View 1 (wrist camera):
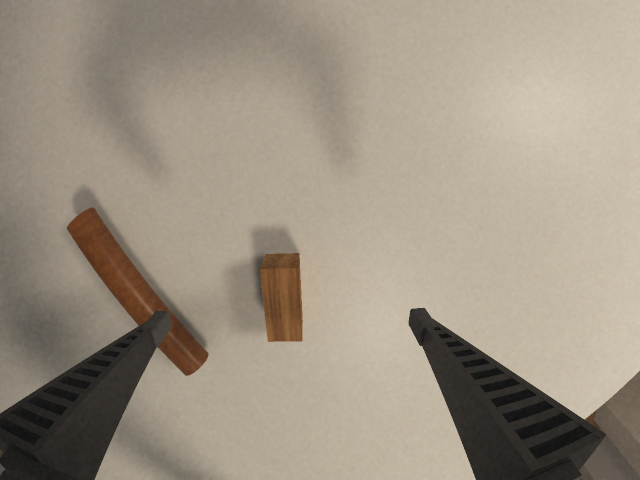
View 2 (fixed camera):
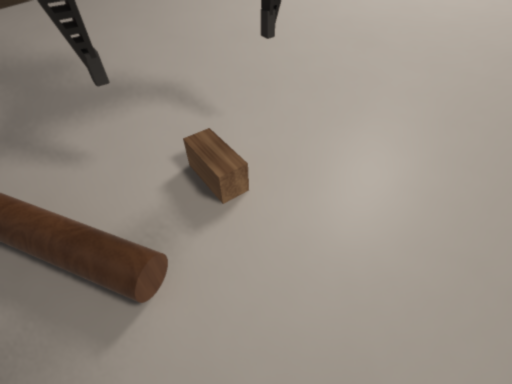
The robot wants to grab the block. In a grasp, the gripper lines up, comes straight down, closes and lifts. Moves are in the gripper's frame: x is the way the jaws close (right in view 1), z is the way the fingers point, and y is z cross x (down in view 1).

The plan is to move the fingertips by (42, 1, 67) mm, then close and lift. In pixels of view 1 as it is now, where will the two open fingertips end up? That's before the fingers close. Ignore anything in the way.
(281, 263) and (440, 258)

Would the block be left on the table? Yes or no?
Yes
